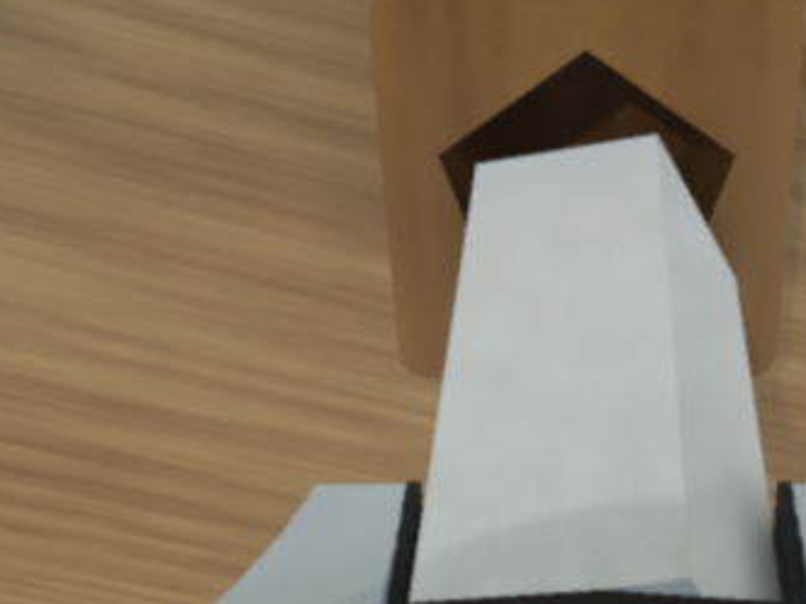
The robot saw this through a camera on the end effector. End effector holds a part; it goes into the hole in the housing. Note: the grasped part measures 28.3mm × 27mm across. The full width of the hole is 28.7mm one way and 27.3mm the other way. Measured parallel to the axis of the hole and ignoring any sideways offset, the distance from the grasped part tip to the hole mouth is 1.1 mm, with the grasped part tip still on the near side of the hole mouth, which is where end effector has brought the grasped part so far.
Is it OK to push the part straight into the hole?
No. Roll the part 26° counterclockwise, as seen from its back end. Move the part 6.1 mm to the near side. Then guide it straight in.
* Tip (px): [589, 261]
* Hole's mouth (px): [587, 199]
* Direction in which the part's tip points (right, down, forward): [0.00, -0.60, 0.80]
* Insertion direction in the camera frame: [0.00, -0.60, 0.80]
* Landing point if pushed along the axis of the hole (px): [589, 256]
